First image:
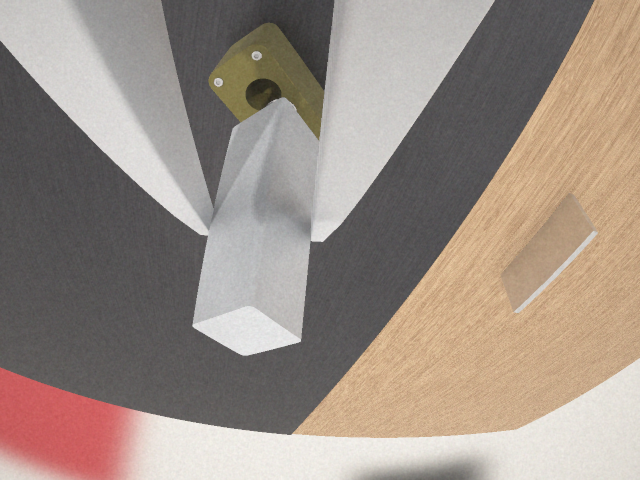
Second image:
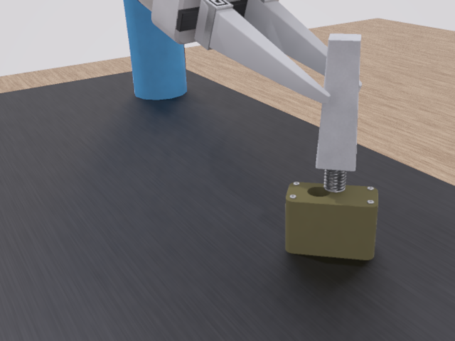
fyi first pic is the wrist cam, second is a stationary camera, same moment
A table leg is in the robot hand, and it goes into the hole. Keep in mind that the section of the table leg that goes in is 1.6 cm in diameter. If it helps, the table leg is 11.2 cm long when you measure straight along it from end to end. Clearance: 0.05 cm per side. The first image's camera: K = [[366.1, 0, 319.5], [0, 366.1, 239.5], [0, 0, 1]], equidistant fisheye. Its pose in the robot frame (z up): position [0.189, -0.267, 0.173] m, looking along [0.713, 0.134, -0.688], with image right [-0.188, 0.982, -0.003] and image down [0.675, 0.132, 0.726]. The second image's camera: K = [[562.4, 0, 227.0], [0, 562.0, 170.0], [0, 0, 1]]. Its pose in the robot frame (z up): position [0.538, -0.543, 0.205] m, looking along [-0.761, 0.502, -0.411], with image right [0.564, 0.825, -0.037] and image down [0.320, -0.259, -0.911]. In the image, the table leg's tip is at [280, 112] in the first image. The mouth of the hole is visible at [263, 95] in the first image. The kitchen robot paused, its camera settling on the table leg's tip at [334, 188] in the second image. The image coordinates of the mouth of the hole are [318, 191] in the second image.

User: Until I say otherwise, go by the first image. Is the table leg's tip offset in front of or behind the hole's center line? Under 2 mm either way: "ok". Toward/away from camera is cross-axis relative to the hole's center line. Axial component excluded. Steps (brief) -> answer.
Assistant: The first image: tip at [280, 112], hole at [263, 95]
The second image: tip at [334, 188], hole at [318, 191]
Let g be the gap along the axis, d the offset away from the first image's camera, and s the offset to the right in the first image
s ≈ 10.0 mm
In the first image it looks 5.6 mm out along the axis: 0.43 g + 0.9 d - 0.06 s = 5.6
In the second image it looks 2.9 mm out along the axis: 0.9 g - 0.35 d + 0.27 s = 2.9
Solving: g = 2.4 mm, d = 5.7 mm
So: behind

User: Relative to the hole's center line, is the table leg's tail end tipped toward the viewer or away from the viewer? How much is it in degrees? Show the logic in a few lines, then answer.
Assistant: If it were straight, the table leg would be seen about 27° from end-on
It's seen about 29° from end-on
Its tail end leans 29 - 27 = 2° away from the viewer, so its tip points toward the viewer
So: away, 2°

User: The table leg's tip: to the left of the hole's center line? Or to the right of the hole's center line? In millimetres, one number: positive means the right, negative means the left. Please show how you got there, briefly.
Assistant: Tip at [280, 112], hole at [263, 95]
Gap along the axis ≈ 2.5 mm
Pushed straight in, it lands at [281, 110]
Its miss has a component of 21.2 px to the right
Scale that way ≈ 2.12 px/mm
Offset = 21.2 / 2.12 = 10.0 mm
So: 10.0
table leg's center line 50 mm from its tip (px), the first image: [269, 178]
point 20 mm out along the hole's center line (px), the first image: [257, 114]
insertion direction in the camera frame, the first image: [0.00, -0.73, 0.69]
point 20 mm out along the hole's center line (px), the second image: [319, 167]
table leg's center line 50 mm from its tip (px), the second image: [338, 125]
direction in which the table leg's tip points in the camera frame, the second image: [0.02, 0.91, 0.42]
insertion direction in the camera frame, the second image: [0.04, 0.91, 0.41]
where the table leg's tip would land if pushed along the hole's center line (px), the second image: [334, 191]
